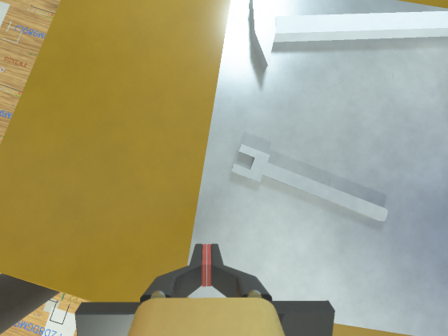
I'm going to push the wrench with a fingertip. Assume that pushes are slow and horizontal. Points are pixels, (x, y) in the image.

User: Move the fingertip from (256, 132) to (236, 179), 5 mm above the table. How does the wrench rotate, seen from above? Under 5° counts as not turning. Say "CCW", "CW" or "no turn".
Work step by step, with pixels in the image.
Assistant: In the image, it goes mostly down.
The center of mass is at (302, 183).
The push's line passes left of the center of mass.
Pushing down, left of the center of mass, turns it counterclockwise.
Answer: CCW
